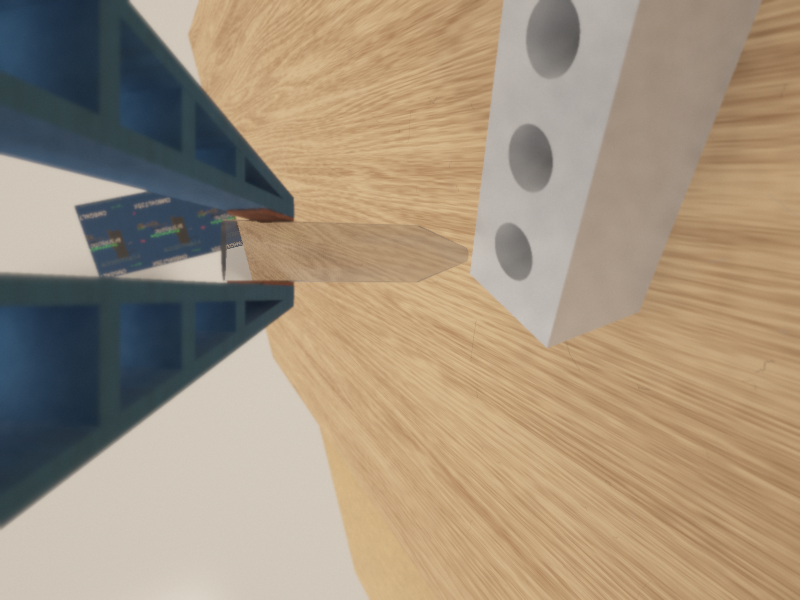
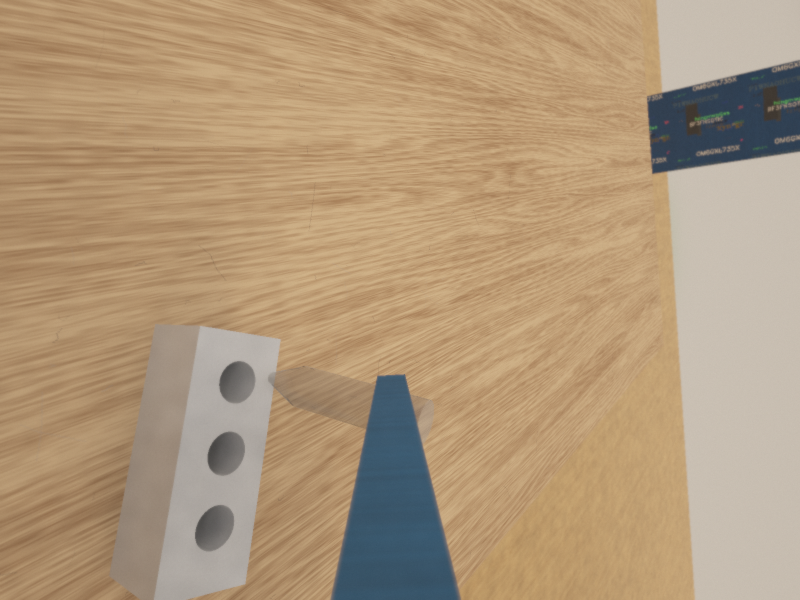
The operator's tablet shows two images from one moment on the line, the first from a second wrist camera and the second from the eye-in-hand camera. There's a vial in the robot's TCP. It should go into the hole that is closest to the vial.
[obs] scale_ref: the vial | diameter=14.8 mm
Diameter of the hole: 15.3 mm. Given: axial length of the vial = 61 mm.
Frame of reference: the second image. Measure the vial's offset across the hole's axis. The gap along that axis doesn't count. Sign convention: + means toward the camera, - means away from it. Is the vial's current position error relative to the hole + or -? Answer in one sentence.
The error is -.
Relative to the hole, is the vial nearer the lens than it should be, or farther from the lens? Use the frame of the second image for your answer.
Farther
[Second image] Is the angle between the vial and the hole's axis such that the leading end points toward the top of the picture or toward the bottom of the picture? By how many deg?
Up, 7.0 degrees
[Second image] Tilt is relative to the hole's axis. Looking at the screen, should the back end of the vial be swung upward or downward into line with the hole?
upward
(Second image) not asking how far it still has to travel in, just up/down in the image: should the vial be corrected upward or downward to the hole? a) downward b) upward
a
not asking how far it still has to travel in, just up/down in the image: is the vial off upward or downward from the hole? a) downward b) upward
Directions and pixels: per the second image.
b
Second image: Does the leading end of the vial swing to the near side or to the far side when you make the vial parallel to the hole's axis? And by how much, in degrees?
Far side, 16.8 degrees
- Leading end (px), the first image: [466, 254]
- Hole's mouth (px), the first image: [512, 252]
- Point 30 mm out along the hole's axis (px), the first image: [408, 283]
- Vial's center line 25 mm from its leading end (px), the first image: [372, 253]
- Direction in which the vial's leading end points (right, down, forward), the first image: [0.98, 0.00, 0.22]
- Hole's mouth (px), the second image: [237, 382]
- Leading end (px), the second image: [271, 377]
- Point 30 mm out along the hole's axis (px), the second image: [291, 390]
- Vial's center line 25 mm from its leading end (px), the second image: [329, 394]
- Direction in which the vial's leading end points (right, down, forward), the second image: [-0.89, -0.17, 0.42]
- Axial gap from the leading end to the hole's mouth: 8.7 mm
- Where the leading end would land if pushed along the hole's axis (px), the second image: [256, 375]
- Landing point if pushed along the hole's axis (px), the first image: [493, 246]
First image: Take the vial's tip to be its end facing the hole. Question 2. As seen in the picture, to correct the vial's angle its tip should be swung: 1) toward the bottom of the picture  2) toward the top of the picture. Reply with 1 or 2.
2
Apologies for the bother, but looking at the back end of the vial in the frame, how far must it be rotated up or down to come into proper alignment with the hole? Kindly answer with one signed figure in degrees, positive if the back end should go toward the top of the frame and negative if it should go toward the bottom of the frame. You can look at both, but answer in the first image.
-16.6°
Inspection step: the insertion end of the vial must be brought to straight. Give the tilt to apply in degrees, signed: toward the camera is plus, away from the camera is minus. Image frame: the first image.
-7.6°
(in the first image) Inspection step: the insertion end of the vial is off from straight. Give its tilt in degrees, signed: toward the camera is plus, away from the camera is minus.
7.6°
